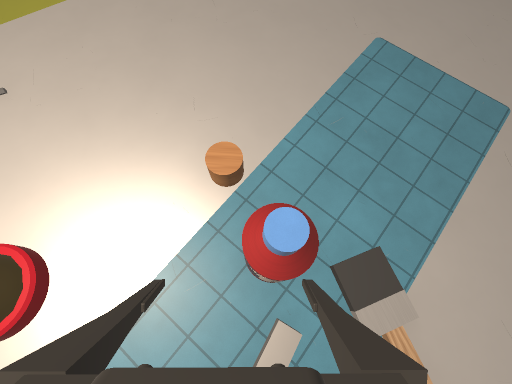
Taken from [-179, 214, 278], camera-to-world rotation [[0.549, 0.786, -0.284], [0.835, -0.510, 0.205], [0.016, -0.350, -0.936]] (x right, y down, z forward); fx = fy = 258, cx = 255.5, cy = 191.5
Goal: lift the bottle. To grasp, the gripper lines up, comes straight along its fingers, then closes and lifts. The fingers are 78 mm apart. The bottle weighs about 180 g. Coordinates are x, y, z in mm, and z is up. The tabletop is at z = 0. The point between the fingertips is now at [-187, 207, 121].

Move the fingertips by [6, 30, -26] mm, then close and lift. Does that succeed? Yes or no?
No

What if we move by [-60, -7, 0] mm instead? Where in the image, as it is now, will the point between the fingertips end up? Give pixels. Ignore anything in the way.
[174, 205]

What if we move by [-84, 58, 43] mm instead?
[239, 85]

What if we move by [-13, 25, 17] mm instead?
[258, 233]

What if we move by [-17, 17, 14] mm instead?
[243, 237]

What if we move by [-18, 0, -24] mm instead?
[222, 259]

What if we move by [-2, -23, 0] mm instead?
[196, 302]

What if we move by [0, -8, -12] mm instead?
[224, 290]

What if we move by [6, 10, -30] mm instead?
[253, 282]
